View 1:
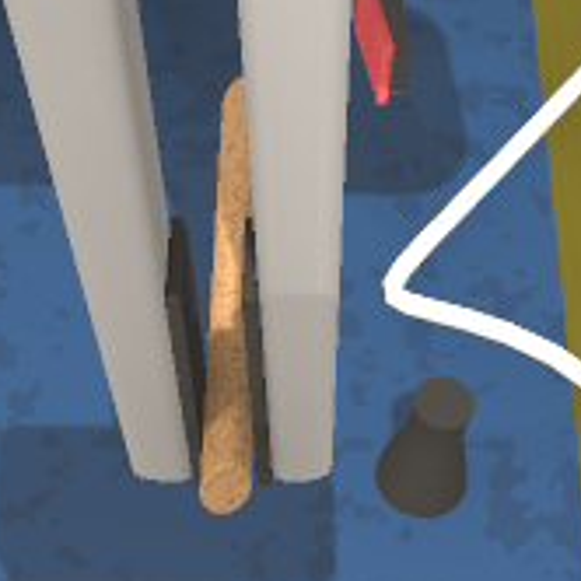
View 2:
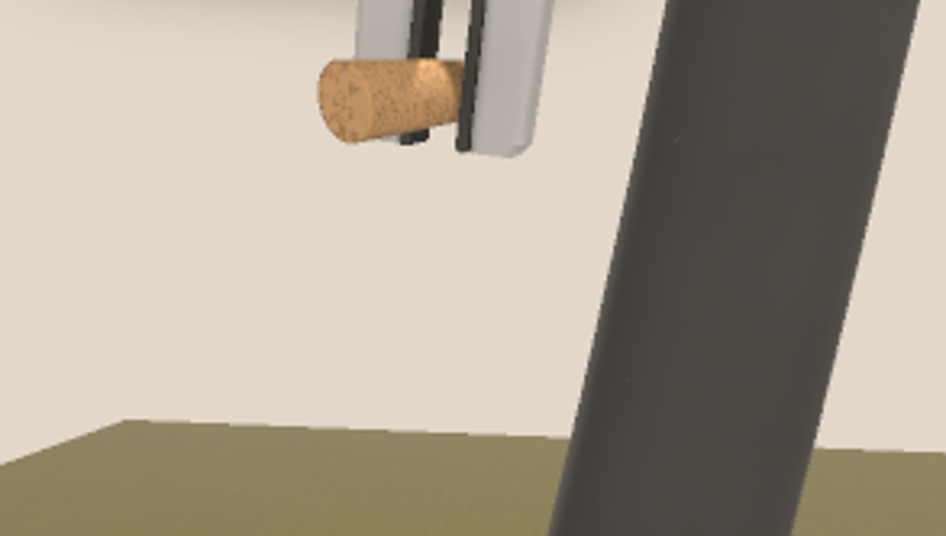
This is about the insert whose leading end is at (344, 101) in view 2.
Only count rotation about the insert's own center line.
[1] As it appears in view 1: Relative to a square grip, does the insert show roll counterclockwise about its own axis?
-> No
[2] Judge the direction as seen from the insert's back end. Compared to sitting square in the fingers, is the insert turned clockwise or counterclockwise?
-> Clockwise
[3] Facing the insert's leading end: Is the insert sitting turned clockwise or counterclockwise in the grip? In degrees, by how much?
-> Counterclockwise, 20.0 degrees
